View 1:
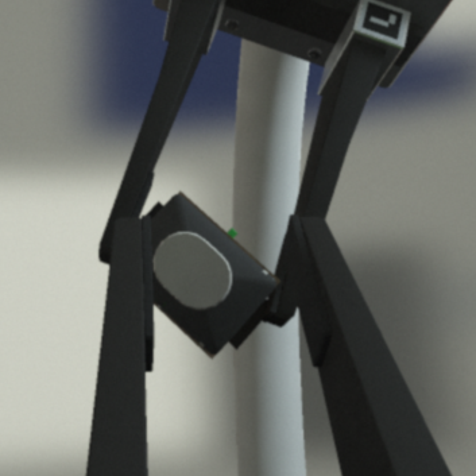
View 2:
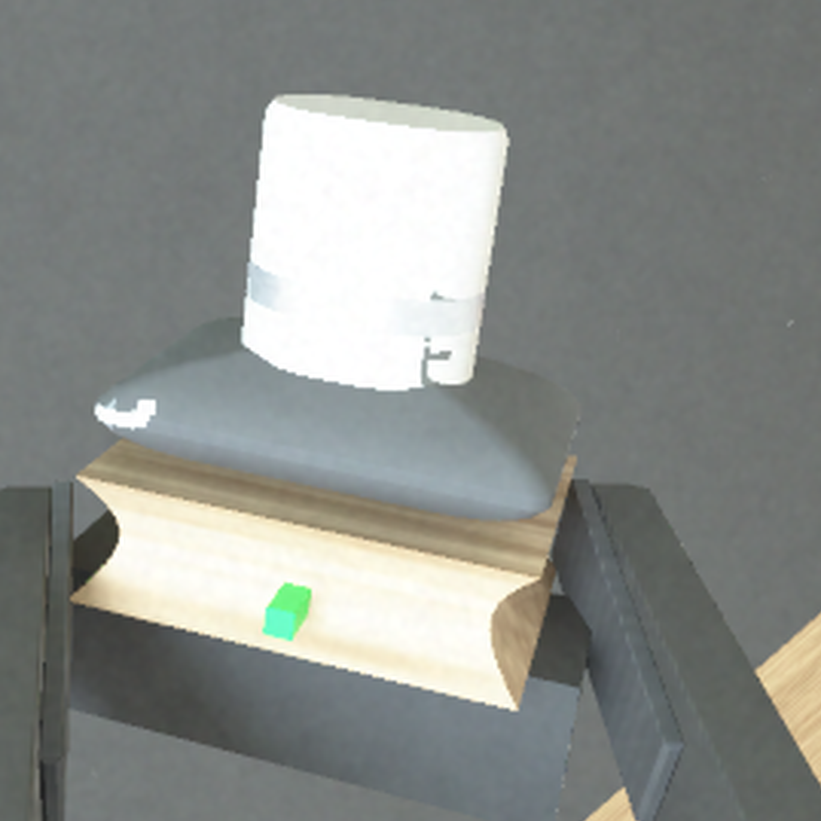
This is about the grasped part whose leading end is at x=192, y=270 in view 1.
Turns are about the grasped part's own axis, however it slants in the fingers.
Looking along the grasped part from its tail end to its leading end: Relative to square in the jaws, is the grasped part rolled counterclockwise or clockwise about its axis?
Counterclockwise

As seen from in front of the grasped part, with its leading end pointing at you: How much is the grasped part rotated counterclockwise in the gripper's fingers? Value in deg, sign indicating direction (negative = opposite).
-23

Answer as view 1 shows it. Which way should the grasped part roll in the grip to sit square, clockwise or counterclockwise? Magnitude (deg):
Counterclockwise, 23°
